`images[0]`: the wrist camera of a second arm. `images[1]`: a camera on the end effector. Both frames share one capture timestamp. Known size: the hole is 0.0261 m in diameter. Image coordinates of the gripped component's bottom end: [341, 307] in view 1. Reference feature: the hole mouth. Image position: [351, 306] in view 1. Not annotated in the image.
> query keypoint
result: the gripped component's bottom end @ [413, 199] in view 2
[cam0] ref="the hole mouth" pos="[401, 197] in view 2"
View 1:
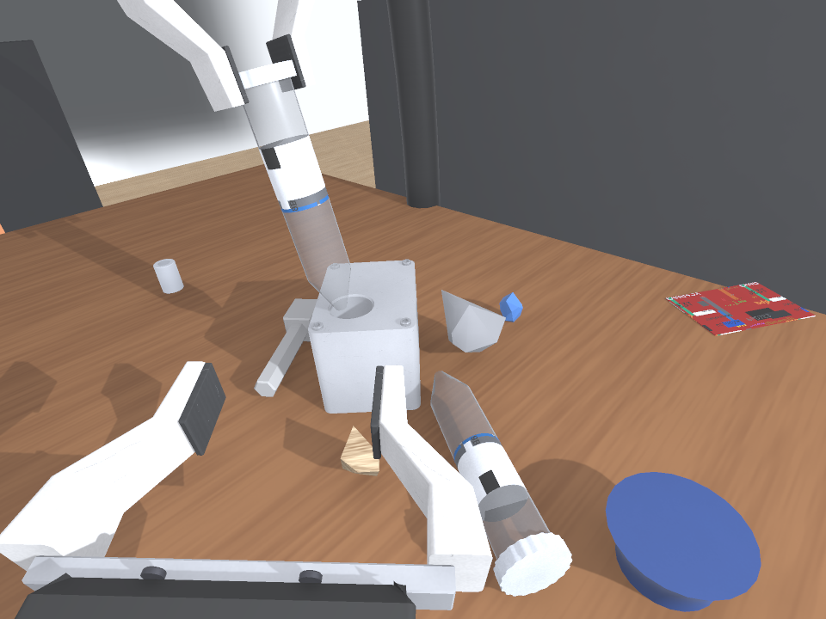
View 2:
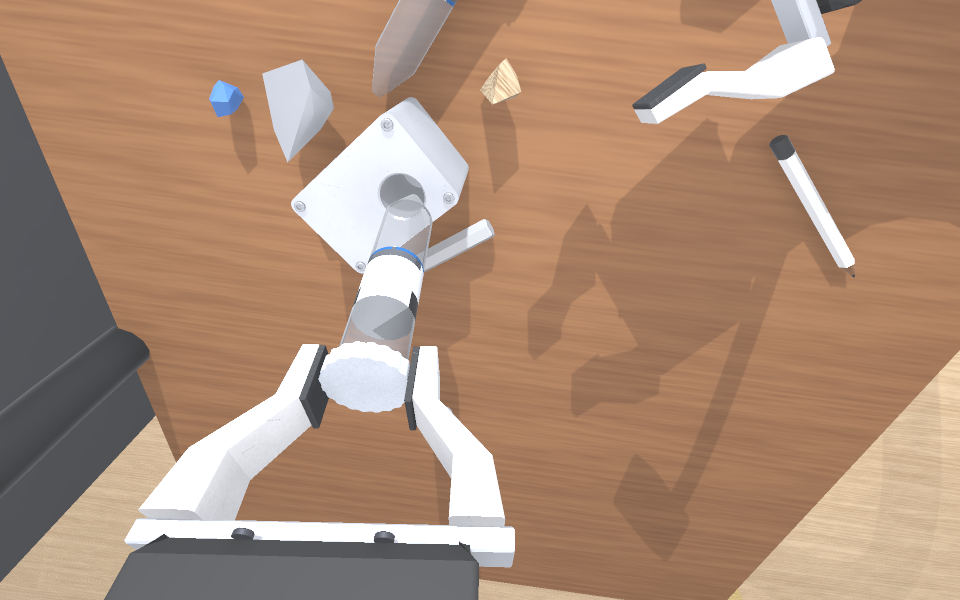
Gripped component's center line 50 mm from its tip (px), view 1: [314, 228]
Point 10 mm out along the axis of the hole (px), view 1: [349, 291]
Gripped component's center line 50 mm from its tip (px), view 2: [400, 251]
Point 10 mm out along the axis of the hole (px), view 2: [397, 203]
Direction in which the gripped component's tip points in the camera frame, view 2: [0.02, -0.67, 0.74]
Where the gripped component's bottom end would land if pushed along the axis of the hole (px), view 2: [414, 197]
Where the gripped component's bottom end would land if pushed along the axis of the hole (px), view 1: [342, 311]

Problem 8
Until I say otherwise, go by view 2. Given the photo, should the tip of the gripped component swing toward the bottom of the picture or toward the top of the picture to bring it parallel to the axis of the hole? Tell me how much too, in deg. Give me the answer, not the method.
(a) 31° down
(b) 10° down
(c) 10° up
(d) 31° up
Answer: b

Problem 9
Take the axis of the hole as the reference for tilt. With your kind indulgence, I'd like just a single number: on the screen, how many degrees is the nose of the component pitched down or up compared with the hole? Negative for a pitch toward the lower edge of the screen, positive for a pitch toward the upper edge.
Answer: +10°

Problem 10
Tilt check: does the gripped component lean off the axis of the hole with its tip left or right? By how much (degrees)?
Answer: Left, 3°

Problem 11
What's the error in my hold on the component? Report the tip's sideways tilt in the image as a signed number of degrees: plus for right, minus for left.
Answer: -3°

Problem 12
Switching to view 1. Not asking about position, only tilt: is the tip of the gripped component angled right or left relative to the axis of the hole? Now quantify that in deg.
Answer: Right, 9°

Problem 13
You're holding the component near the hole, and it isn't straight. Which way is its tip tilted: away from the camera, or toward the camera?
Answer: toward

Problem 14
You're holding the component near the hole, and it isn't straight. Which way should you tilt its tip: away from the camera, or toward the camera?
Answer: away
